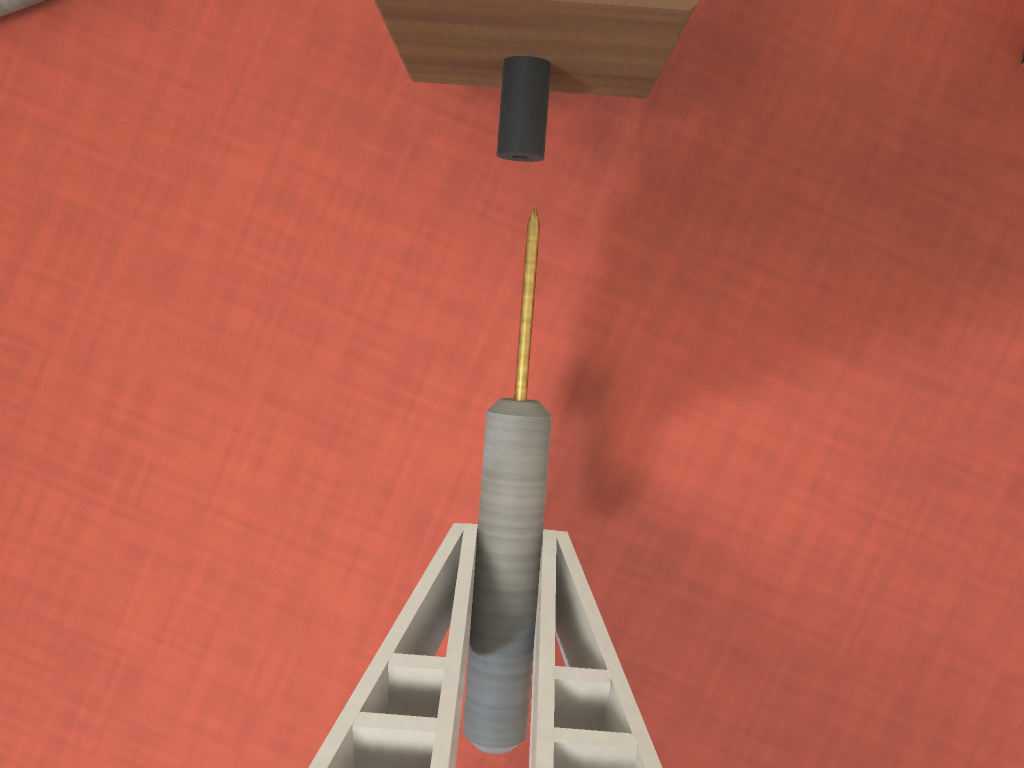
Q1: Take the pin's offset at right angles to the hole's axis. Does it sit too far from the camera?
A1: Yes.

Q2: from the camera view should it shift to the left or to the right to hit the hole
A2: to the left

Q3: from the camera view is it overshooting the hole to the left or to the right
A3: to the right

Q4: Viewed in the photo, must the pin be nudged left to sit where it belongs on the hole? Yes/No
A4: Yes
